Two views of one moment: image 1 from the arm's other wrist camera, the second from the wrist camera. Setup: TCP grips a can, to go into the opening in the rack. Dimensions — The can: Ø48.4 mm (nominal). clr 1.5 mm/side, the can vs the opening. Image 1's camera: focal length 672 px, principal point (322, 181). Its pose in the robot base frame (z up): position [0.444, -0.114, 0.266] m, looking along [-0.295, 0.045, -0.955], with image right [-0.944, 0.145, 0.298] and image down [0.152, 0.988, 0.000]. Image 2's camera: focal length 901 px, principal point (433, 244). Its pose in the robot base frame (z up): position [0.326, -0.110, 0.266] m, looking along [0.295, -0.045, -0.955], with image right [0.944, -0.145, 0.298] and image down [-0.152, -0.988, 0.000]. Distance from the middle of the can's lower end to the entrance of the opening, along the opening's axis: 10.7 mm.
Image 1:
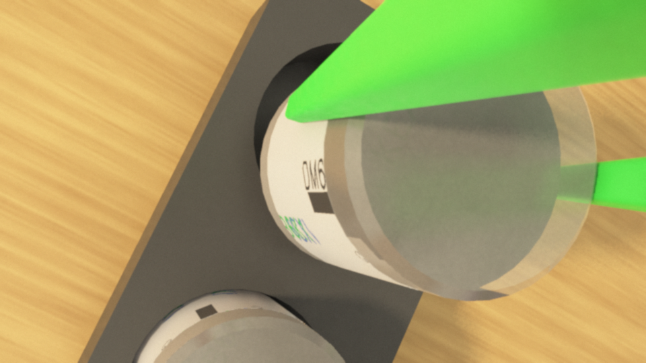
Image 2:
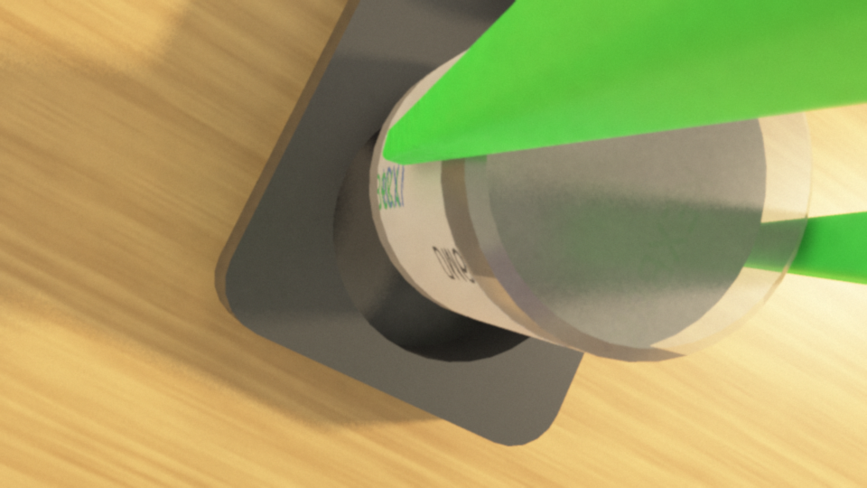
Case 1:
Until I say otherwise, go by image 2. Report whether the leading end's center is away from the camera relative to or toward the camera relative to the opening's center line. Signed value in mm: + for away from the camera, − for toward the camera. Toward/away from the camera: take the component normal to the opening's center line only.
3.5

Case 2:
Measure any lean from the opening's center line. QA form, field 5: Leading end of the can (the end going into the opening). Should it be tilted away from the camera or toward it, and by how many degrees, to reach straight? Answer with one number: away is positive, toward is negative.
-2°

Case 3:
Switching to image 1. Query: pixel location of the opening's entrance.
(349, 139)

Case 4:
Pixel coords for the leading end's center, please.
(353, 168)

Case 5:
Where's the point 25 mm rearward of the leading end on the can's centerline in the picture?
(396, 164)

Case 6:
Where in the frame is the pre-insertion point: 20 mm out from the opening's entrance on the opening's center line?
(377, 134)

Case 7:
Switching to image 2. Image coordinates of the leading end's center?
(494, 188)

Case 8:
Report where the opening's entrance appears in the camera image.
(461, 231)

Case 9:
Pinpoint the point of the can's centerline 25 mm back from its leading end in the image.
(547, 181)

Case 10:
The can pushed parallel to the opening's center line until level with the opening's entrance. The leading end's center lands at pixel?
(474, 191)

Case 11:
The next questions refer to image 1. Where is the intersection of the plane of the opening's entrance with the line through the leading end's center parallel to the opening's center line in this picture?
(339, 169)

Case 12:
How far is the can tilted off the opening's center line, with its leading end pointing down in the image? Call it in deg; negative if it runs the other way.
1
